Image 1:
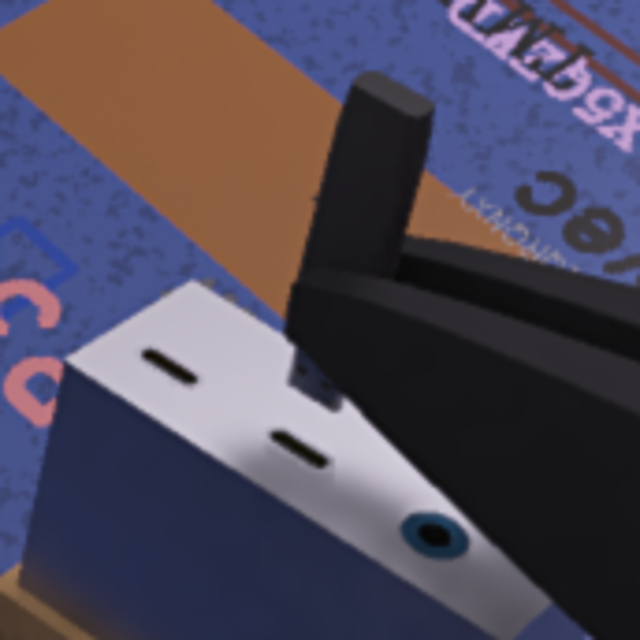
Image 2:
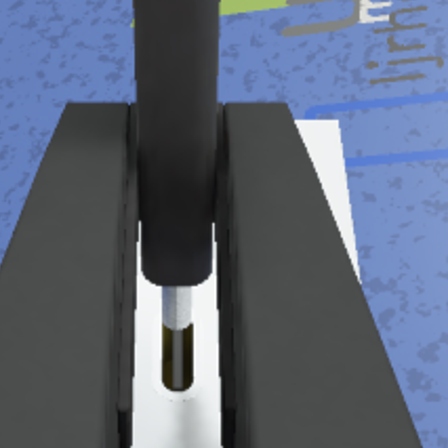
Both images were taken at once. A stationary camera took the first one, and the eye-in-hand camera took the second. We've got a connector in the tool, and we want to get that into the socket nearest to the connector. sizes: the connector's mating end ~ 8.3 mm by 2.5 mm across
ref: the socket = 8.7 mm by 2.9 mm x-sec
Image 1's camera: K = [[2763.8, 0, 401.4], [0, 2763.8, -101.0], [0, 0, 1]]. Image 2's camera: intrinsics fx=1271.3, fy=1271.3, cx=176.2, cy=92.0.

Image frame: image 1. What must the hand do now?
It's lined up and straight, so push it straight in.
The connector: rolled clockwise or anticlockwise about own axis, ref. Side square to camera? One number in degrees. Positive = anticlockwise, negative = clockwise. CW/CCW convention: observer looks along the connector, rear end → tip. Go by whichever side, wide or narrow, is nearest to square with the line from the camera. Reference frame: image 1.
-26.5
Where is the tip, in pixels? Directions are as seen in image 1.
(313, 395)
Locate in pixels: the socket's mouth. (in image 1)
(298, 449)
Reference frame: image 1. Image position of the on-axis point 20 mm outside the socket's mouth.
(333, 319)
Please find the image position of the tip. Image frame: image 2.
(176, 292)
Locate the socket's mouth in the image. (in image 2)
(177, 351)
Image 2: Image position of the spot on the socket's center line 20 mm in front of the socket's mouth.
(177, 198)
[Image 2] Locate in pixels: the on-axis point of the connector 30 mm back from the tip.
(176, 14)
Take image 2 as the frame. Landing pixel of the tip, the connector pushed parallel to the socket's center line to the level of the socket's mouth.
(176, 353)
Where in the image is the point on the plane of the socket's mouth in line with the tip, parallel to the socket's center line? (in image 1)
(299, 450)
